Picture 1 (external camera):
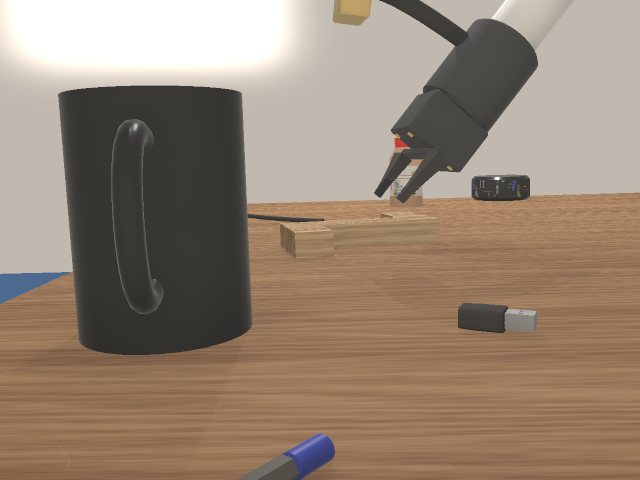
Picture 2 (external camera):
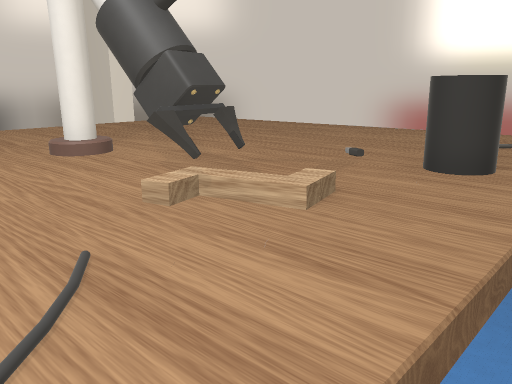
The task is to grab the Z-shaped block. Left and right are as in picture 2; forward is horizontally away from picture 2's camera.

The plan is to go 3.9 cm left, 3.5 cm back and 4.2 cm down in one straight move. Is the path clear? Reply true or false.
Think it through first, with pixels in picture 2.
Path of the gripper's tip: [221, 151] to [173, 207]
Height above the table: 3.8 cm to -0.4 cm
After 3.0 cm, a finger hits the Z-shaped block at [221, 169].
Answer: false
